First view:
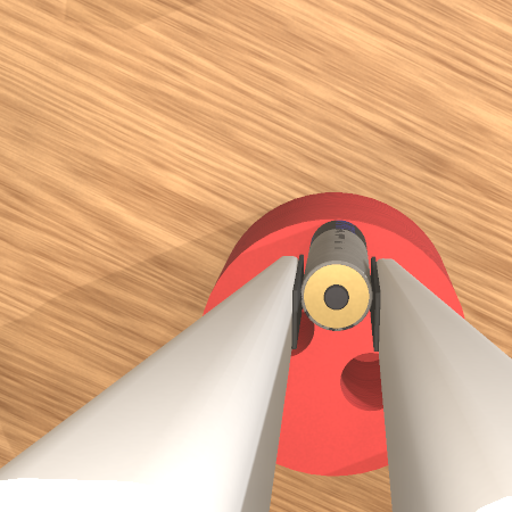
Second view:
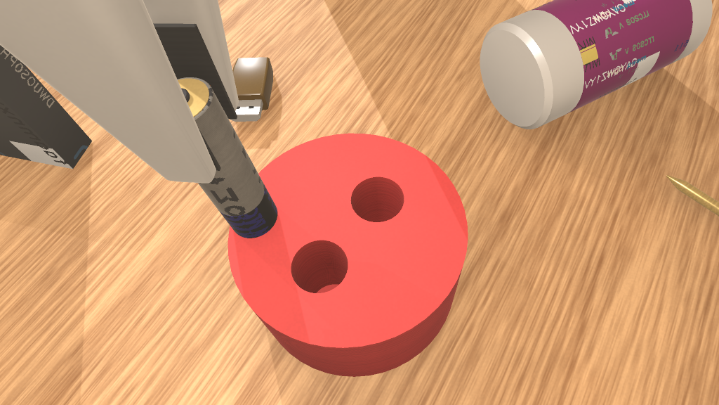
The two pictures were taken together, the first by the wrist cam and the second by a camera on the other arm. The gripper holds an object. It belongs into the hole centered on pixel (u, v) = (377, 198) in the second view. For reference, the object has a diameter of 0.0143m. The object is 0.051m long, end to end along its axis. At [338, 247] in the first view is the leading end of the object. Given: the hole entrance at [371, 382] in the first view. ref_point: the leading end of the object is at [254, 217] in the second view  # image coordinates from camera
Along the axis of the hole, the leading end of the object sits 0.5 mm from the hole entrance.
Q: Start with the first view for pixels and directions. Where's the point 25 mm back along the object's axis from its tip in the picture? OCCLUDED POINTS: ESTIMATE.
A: [337, 268]
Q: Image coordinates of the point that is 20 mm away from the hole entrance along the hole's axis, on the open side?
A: [373, 415]
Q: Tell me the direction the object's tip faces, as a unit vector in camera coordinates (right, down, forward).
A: [0.01, -0.12, 0.99]
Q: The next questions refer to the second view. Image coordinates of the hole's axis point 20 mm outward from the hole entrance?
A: [374, 159]
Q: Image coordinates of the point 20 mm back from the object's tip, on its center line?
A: [230, 180]
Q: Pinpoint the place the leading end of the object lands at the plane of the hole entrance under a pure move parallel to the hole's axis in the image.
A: [255, 218]
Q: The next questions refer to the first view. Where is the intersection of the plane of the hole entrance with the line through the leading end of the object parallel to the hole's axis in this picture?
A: [338, 247]
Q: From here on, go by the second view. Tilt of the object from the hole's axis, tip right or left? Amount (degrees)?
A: 3° right
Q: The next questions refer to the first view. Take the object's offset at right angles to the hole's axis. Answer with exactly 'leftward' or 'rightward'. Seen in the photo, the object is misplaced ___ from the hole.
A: leftward
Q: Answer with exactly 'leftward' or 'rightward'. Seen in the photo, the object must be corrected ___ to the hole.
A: rightward
